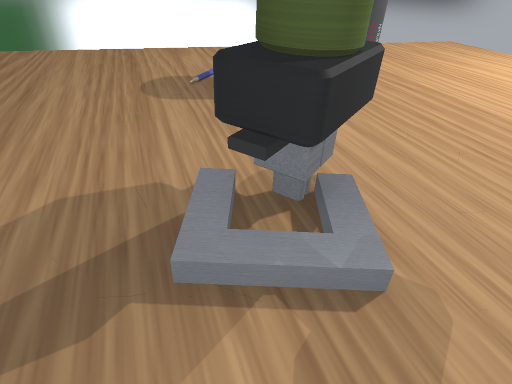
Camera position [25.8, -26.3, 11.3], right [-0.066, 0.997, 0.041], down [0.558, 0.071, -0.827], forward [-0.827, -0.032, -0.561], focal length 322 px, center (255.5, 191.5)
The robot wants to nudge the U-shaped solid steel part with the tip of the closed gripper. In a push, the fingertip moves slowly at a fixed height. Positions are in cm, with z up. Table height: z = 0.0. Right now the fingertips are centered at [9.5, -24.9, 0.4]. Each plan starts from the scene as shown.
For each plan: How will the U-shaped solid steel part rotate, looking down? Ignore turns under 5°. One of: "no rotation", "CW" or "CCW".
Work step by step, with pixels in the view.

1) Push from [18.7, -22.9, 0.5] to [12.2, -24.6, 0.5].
Center of mass: [278, 227]
Path: [350, 334] to [297, 218]
Looking along the push, its line passes 1.2 cm right of the center of mass.
Pushing on the right turns it counterclockwise.
Answer: CCW

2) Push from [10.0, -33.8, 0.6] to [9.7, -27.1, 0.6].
Center of mass: [278, 227]
Path: [140, 184] to [254, 189]
Looking along the push, its line passes 3.6 cm left of the center of mass.
Pushing on the left turns it clockwise.
Answer: CW

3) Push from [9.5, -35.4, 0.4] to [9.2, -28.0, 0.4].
Center of mass: [278, 227]
Path: [119, 179] to [239, 184]
Looking along the push, its line passes 4.2 cm left of the center of mass.
Pushing on the left turns it clockwise.
Answer: CW
